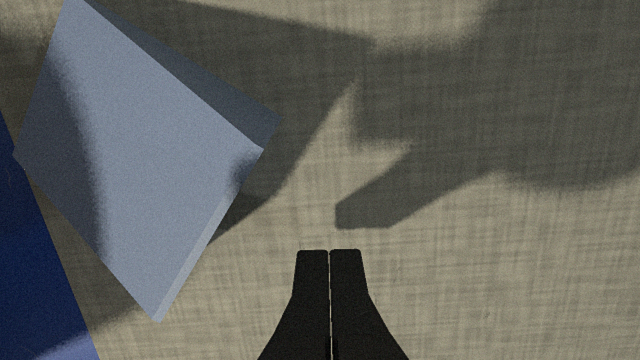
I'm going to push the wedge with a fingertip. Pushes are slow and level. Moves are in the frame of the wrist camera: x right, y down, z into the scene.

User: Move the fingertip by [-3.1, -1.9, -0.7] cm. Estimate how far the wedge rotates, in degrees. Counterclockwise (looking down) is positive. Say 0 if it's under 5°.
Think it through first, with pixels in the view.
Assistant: The push goes from [329, 262] to [206, 192].
In the view, it goes mostly left.
The center of mass is at [158, 162]. Projected to the push's height, it's at [154, 164].
The push's line passes through the center of mass.
Pushing left, through the center of mass, slides it with almost no turn.
Answer: 0
